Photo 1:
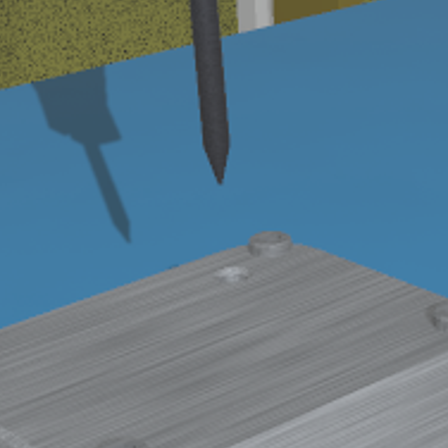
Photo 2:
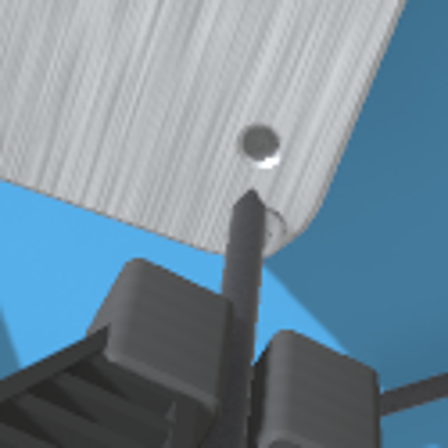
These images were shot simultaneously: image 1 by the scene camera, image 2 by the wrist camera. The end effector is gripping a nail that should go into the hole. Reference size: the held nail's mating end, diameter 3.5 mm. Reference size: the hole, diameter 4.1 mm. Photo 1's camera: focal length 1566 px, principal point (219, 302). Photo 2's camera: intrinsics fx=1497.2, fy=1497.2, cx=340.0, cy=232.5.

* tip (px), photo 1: (220, 184)
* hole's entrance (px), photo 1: (232, 275)
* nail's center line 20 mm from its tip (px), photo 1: (206, 32)
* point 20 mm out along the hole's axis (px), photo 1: (222, 132)
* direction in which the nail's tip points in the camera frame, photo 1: [0.09, 0.93, 0.37]
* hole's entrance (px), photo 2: (259, 146)
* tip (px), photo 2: (252, 189)
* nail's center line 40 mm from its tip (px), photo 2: (225, 415)
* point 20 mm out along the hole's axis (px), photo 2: (241, 227)
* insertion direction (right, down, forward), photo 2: [0.04, -0.44, 0.90]
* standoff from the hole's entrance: 13 mm
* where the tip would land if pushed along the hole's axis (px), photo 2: (263, 139)
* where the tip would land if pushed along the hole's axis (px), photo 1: (226, 276)
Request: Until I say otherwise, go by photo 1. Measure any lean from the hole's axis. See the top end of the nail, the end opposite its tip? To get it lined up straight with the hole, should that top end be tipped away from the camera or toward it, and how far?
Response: Toward the camera, 2 degrees.
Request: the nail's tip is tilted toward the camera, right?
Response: yes
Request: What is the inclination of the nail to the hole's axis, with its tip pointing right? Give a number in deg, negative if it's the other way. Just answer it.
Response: 1
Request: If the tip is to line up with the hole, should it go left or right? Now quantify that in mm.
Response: right, 1 mm
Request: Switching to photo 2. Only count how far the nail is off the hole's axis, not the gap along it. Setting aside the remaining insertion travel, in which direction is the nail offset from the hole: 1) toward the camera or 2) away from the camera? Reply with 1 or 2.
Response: 1
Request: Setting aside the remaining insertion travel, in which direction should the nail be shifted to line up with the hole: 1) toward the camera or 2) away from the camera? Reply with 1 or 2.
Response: 2
